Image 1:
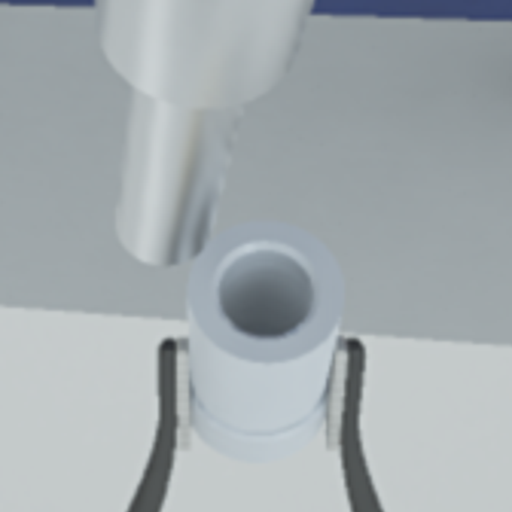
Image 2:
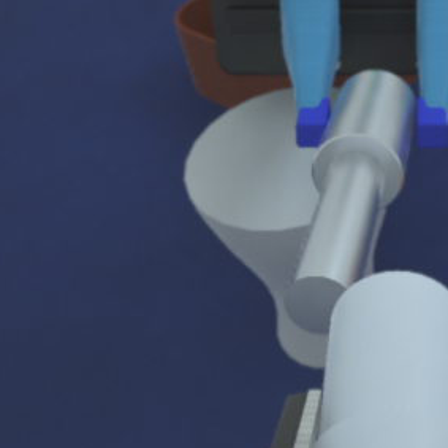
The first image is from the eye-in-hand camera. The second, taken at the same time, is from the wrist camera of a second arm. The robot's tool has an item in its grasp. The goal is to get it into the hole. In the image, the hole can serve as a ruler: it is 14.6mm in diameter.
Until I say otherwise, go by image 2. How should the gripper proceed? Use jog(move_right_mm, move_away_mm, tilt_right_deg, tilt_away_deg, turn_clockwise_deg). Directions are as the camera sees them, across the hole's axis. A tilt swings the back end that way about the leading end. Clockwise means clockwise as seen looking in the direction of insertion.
jog(14.8, -6.5, -6, 1, 0)
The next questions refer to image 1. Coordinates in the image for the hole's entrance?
[266, 289]
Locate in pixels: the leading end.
[164, 221]
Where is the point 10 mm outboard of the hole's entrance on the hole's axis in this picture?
[269, 260]
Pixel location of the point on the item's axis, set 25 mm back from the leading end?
[179, 132]
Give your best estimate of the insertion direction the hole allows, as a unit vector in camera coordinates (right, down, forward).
[0.01, 0.49, 0.87]
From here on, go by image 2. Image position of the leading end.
[319, 305]
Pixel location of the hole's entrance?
[397, 326]
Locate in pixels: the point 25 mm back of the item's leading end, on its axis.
[341, 230]
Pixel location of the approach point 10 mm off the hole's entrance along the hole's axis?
[397, 289]
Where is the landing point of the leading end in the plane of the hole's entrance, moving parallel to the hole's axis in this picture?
[313, 349]
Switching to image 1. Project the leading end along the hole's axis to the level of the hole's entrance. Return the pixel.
[166, 258]
